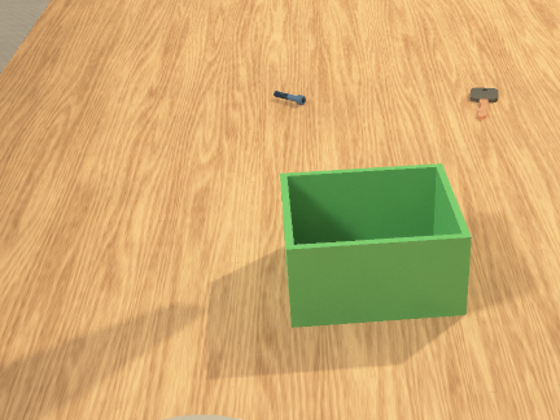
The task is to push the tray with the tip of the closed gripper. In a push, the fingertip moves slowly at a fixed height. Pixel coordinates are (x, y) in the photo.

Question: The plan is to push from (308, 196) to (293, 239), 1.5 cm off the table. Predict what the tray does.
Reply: It slides, and turns counterclockwise by about 25° (seen from above).

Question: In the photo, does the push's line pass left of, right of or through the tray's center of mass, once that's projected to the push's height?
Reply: Left of it

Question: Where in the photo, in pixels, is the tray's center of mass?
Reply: (370, 249)
